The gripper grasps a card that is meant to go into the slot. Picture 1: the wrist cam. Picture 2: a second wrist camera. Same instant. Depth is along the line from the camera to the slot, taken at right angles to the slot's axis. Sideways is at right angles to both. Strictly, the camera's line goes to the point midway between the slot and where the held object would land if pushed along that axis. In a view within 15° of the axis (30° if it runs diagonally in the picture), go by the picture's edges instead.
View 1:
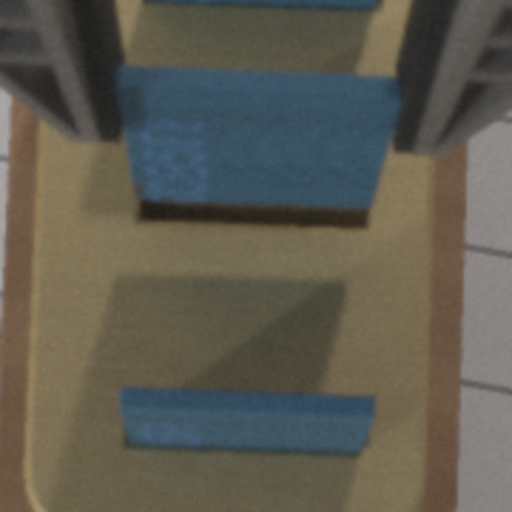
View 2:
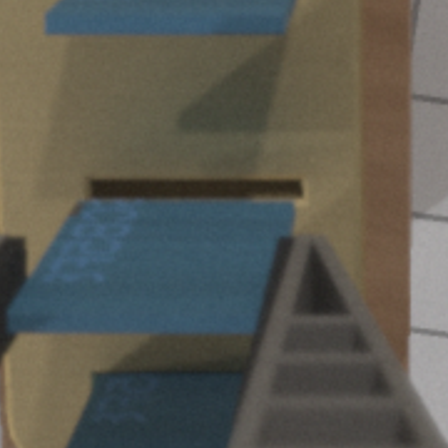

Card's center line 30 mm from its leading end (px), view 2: [142, 315]
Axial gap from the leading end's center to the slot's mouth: 6.3 mm
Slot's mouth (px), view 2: [195, 190]
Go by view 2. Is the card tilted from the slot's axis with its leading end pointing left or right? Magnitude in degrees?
0°
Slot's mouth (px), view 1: [254, 211]
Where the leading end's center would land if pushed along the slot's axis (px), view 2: [194, 191]
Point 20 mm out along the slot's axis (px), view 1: [256, 150]
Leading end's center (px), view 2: [187, 208]
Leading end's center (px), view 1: [254, 194]
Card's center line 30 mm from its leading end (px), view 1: [259, 90]
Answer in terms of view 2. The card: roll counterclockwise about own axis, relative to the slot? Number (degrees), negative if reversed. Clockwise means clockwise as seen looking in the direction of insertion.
0
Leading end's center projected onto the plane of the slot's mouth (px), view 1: [253, 211]
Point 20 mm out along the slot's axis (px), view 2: [169, 252]
